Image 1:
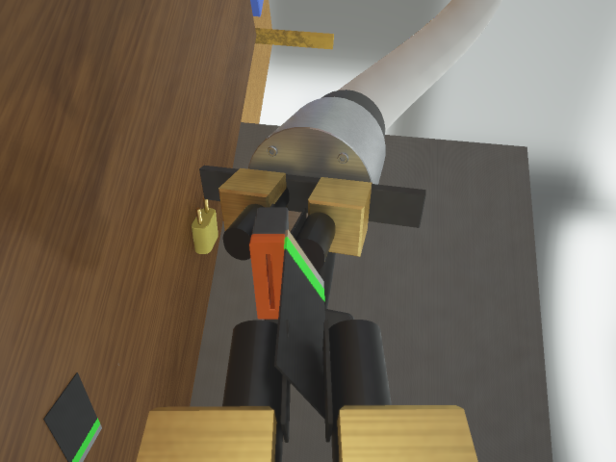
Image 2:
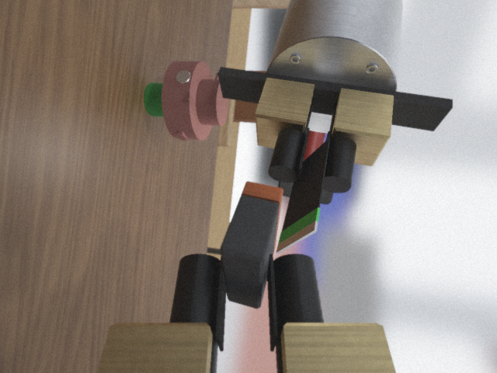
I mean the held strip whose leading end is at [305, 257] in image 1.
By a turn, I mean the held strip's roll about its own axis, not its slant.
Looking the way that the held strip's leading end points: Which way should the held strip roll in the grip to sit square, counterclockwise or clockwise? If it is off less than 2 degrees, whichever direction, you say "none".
clockwise

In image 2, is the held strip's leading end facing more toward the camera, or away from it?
toward

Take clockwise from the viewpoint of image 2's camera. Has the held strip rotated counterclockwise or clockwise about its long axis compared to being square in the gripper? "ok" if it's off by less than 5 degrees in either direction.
clockwise

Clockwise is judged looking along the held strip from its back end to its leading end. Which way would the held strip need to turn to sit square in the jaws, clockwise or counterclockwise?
clockwise

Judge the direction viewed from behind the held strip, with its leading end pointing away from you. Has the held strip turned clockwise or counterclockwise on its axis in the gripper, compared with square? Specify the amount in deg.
counterclockwise, 29 degrees
